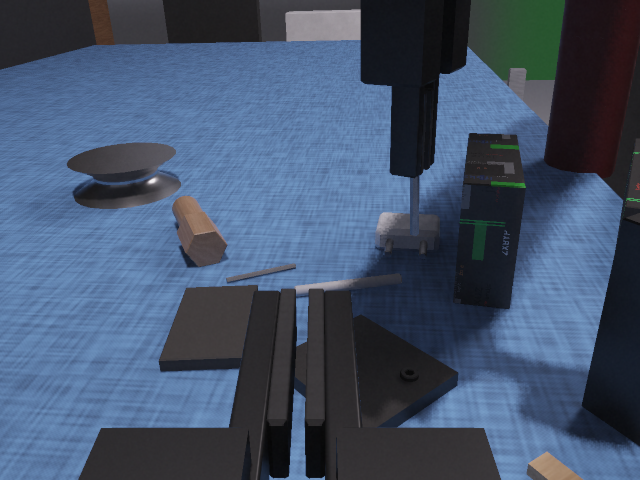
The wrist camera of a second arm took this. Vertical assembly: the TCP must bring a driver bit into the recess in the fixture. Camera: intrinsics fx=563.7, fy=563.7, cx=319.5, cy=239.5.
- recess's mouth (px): [409, 372]
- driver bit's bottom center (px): [414, 234]
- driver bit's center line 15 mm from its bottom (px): [414, 191]
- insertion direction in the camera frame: [0.03, 0.90, 0.43]
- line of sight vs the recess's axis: 51.5 degrees
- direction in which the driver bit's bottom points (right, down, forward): [0.05, 0.95, 0.32]
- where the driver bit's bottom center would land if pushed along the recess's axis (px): [408, 371]
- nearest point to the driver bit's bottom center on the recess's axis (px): [416, 234]
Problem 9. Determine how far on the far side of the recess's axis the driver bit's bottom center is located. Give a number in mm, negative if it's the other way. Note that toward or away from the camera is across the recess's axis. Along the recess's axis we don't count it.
0.2
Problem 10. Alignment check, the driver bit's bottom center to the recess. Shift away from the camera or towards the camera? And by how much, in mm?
towards, 0.2 mm
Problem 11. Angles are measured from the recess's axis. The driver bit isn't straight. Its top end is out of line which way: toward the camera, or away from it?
away
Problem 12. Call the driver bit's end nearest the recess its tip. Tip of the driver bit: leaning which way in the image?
Right
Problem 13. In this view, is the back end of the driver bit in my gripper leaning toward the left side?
Yes
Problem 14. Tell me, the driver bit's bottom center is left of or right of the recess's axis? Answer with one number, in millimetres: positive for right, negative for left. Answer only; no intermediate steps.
-0.5
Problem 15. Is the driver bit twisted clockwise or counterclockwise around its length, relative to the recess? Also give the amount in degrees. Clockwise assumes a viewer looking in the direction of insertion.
Hard to tell from this view: probably between 9.0 degrees counterclockwise and 55.0 degrees counterclockwise. A closer look or another angle would help.
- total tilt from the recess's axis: 7.0 degrees
